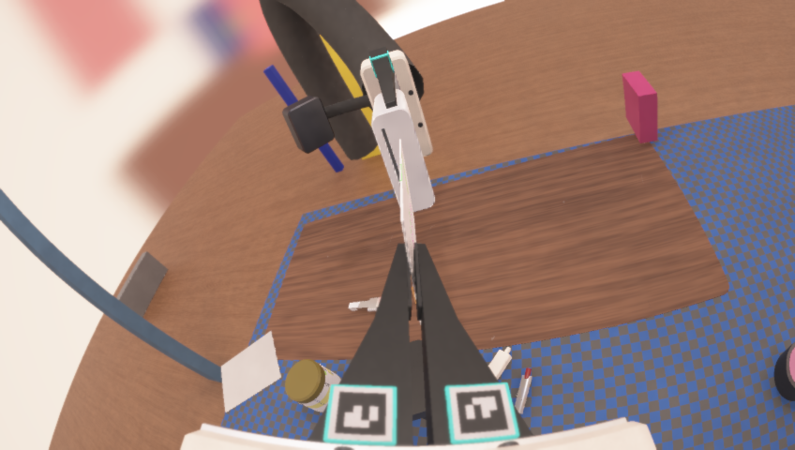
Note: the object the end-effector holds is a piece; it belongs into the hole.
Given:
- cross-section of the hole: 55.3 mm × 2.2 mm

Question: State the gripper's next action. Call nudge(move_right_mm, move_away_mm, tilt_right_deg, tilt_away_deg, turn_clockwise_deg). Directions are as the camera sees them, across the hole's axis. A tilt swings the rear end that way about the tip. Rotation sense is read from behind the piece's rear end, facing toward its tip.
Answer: nudge(-6.1, 1.6, 2, -1, -8)

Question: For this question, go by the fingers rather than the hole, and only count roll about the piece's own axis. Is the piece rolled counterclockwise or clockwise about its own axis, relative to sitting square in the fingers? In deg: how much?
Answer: counterclockwise, 11°
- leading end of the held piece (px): (407, 181)
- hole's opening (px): (395, 167)
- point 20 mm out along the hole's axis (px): (396, 179)
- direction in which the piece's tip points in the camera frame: [0.00, -0.54, 0.84]
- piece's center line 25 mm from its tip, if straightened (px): (410, 201)
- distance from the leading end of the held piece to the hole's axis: 6 mm
